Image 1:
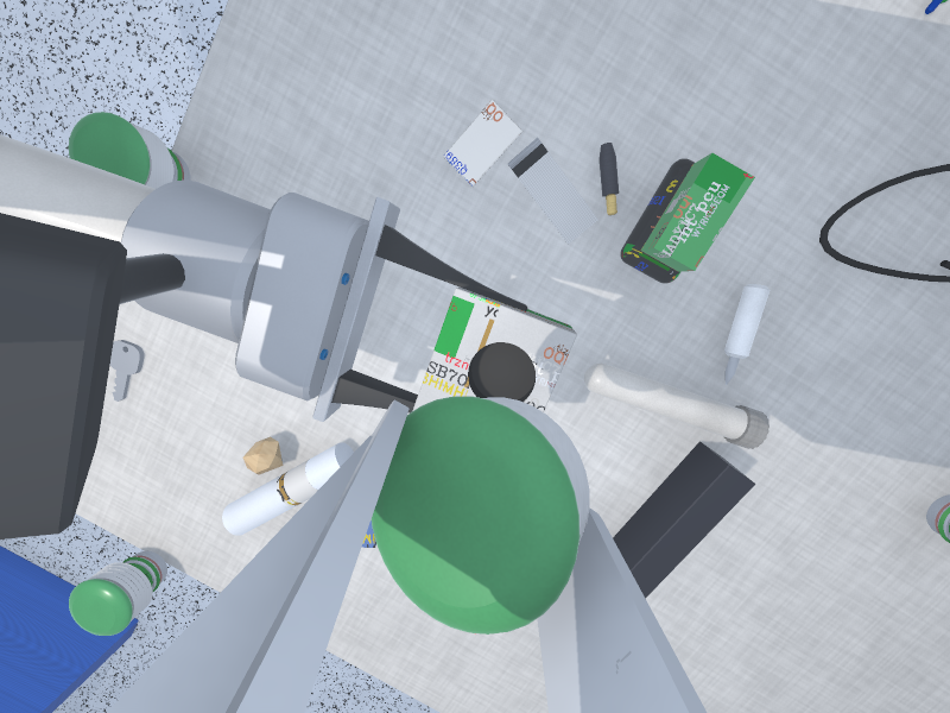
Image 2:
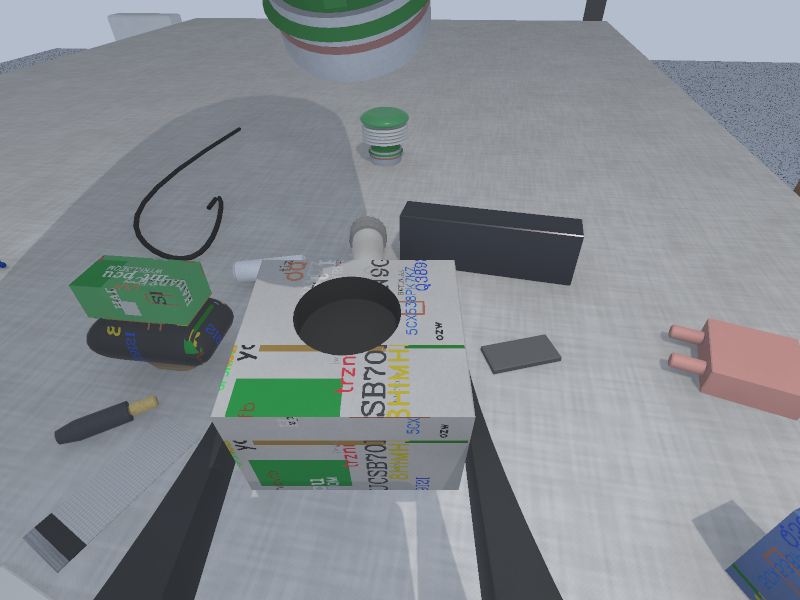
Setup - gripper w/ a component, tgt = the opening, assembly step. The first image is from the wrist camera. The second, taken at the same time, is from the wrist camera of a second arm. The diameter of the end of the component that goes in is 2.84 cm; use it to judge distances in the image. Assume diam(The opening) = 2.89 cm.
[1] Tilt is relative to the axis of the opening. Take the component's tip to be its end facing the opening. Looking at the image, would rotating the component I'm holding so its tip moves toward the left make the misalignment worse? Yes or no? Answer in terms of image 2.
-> No

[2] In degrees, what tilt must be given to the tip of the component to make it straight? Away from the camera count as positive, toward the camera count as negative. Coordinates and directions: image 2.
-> -18.3°

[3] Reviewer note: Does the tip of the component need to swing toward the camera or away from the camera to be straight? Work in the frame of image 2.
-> The tip needs to swing 18.3° toward the camera.

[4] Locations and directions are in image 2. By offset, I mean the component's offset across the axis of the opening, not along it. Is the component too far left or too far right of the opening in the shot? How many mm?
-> Right, 7.9 mm

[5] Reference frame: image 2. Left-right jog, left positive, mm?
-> 7.9 mm

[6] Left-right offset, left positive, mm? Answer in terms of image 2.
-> -7.9 mm

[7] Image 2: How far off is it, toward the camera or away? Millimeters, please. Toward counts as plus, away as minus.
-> -14.9 mm

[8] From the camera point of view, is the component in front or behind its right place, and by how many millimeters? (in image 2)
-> Behind, 14.9 mm

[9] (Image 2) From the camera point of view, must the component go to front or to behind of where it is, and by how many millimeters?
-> To front, 14.9 mm
